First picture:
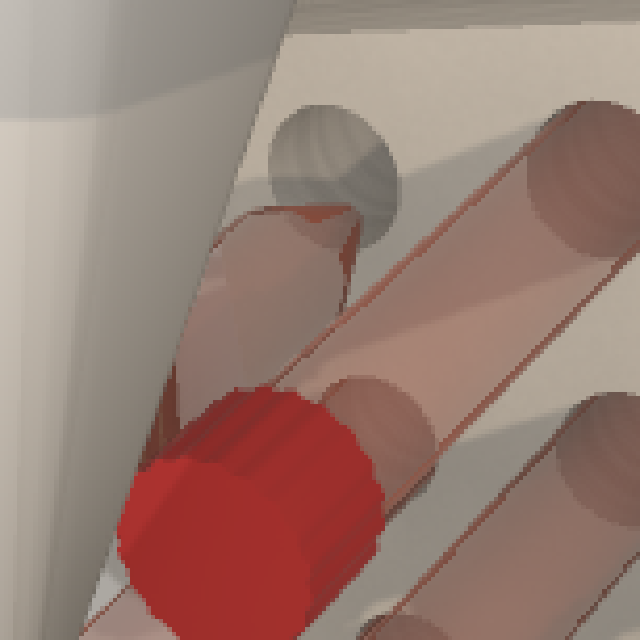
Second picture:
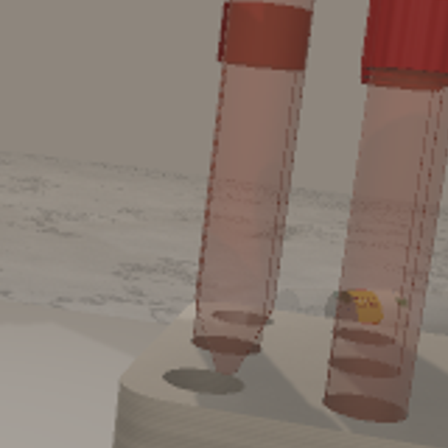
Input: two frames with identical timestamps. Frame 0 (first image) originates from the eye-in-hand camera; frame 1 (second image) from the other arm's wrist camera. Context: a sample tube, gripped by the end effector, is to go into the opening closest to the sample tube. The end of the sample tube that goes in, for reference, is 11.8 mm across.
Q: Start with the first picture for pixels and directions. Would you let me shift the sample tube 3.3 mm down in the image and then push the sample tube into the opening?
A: Not yet. That move goes the wrong way. Shift the sample tube 3.3 mm up in the image. Then push it straight in.
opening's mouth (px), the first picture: (333, 179)
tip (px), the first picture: (346, 221)
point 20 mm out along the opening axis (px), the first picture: (206, 287)
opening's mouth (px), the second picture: (204, 380)
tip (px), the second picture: (225, 371)
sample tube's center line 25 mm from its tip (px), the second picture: (246, 207)
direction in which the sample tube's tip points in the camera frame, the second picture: [-0.11, 0.98, 0.15]
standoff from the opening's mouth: 1.5 mm
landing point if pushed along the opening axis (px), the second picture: (224, 381)
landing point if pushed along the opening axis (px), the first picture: (355, 213)
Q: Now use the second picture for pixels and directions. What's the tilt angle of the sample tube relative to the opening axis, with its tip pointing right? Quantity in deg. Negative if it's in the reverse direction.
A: 0
